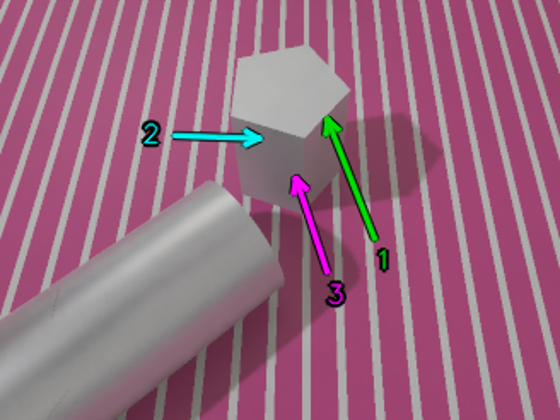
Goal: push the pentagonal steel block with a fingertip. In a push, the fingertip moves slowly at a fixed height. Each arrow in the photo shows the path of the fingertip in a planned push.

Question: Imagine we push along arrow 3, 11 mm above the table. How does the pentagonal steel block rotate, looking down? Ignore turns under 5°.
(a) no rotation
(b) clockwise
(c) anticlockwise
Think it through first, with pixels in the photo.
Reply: The push goes from (327, 272) to (295, 178).
In the photo, it goes mostly up.
The center of mass is at (286, 132). Projected to the push's height, it's at (286, 151).
The push's line passes through the center of mass.
Pushing up, through the center of mass, slides it with almost no turn.
Answer: a
